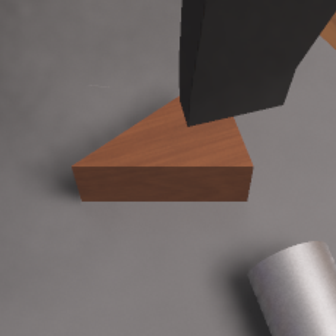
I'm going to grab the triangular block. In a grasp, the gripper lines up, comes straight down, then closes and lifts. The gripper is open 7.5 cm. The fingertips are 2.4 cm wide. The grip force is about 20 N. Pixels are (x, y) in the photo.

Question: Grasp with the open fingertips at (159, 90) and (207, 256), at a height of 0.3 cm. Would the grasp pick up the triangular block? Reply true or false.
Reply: true
